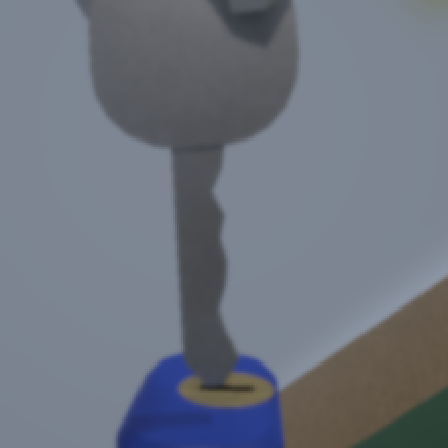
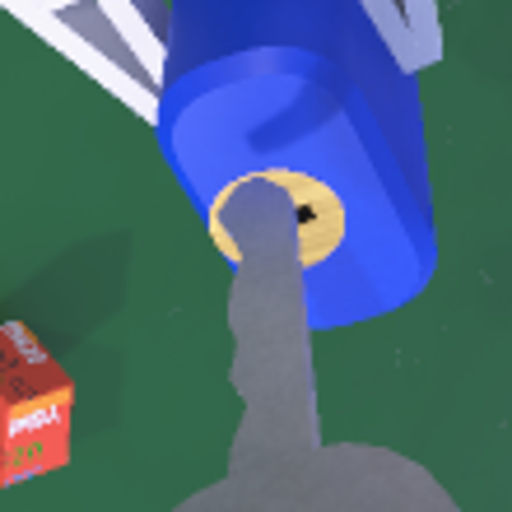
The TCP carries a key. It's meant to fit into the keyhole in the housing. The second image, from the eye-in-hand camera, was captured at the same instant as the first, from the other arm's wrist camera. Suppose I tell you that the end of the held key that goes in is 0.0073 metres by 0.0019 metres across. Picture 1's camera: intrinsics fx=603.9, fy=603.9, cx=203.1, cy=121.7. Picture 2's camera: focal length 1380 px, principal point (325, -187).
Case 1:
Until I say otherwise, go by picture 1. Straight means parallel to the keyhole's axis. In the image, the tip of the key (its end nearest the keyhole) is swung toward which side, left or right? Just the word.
right

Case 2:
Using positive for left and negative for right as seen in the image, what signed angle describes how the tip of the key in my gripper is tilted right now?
-4°

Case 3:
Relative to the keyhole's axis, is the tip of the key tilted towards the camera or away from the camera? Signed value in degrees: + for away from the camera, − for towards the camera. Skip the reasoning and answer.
-2

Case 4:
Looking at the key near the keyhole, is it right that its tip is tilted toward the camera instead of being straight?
Yes

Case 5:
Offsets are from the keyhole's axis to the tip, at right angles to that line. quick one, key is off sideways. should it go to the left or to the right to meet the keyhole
to the right

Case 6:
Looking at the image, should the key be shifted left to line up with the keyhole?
No

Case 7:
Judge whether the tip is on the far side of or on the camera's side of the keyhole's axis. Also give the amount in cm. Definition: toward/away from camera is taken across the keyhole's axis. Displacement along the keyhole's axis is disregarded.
Camera's side, 0.8 cm

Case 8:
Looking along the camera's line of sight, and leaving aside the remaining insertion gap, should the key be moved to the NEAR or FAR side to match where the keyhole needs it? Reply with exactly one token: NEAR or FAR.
FAR
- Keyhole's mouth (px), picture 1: (226, 388)
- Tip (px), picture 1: (214, 382)
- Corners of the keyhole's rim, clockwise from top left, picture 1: (199, 384), (253, 386), (253, 392), (198, 390)
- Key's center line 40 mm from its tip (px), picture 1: (194, 71)
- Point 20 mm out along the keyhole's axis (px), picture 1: (226, 243)
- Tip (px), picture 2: (252, 186)
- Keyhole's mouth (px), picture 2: (277, 222)
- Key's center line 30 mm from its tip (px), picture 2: (272, 476)
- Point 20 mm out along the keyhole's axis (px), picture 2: (272, 394)
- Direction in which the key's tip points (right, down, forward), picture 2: [-0.10, -0.47, 0.88]
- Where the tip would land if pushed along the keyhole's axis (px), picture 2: (253, 159)
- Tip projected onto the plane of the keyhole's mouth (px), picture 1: (214, 412)
